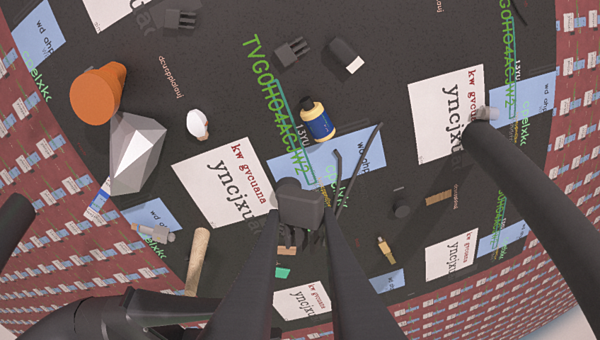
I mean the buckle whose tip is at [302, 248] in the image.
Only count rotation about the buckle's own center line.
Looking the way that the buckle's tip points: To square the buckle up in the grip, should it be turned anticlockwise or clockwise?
anticlockwise
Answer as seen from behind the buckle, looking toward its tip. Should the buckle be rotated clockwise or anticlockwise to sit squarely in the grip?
anticlockwise
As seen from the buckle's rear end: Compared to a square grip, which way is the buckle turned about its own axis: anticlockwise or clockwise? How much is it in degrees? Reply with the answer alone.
clockwise, 24 deg
